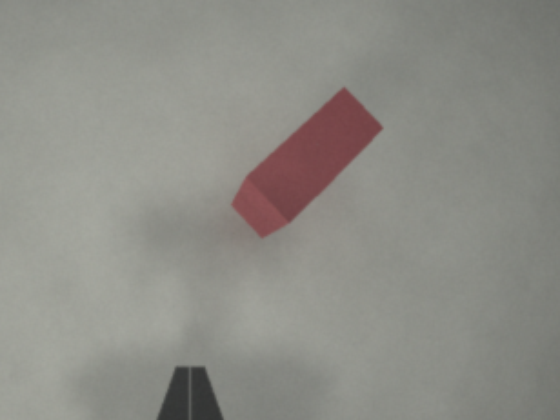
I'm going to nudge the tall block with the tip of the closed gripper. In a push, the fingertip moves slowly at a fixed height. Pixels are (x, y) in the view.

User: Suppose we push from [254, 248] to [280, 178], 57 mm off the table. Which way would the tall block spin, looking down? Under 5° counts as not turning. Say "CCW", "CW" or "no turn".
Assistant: CW
